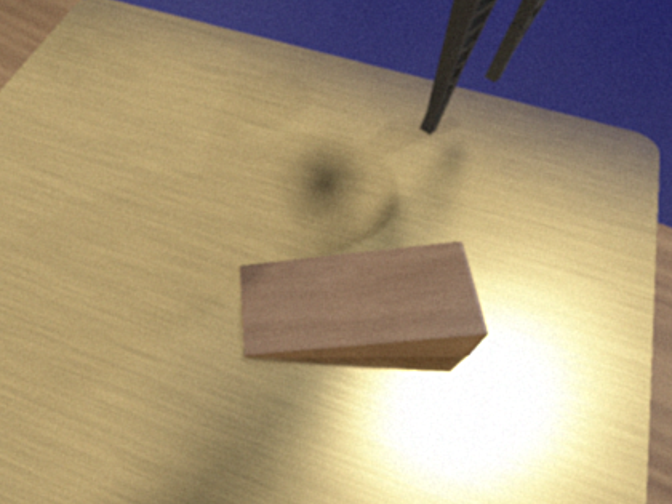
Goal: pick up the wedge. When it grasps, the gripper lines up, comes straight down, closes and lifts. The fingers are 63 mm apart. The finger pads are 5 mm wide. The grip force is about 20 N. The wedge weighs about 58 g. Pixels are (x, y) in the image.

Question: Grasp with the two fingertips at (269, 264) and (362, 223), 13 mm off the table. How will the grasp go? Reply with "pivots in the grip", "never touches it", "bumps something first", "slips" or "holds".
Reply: never touches it
